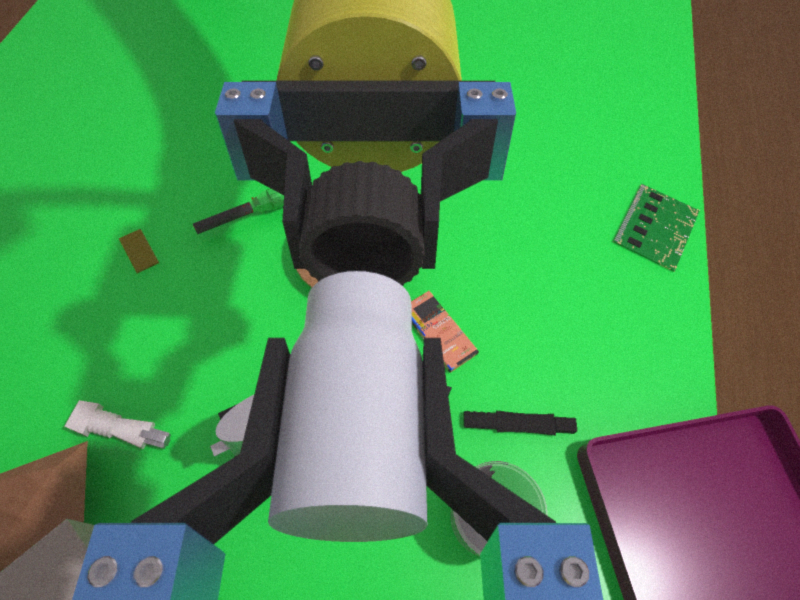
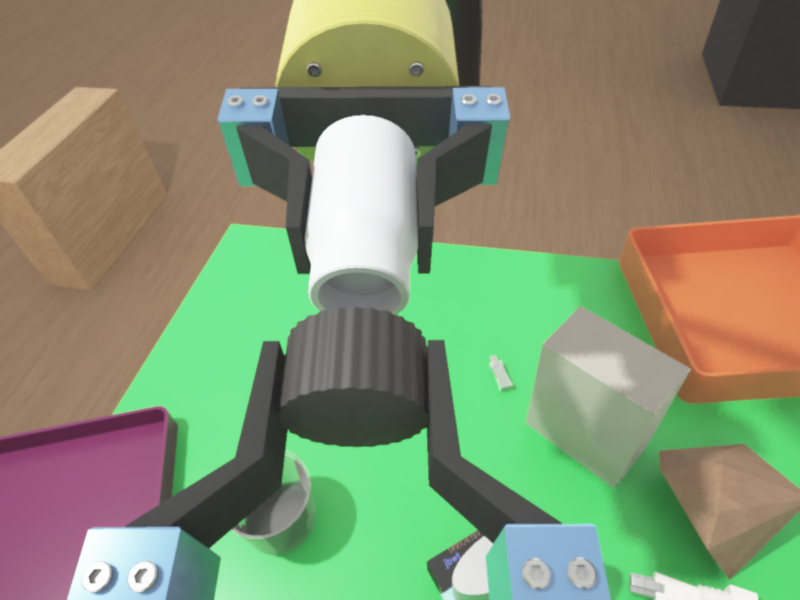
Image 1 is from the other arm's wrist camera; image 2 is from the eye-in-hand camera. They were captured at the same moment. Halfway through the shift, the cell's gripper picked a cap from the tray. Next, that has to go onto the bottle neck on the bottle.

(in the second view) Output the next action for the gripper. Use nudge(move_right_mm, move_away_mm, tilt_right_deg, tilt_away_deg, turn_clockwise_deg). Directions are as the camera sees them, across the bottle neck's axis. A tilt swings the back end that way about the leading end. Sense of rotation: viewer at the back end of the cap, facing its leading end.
nudge(0.0, 0.0, 0, 0, 0)
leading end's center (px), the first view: [362, 258]
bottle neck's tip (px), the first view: [359, 301]
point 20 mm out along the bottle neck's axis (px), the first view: [362, 244]
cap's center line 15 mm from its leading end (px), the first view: [364, 219]
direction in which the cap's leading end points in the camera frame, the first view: [0.00, 0.82, -0.57]
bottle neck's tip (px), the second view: [359, 298]
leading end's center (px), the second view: [357, 345]
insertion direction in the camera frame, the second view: [-0.01, -0.82, 0.57]
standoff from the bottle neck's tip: 14.9 mm
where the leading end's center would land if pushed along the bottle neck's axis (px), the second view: [359, 298]
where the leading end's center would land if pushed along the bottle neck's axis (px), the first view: [359, 301]
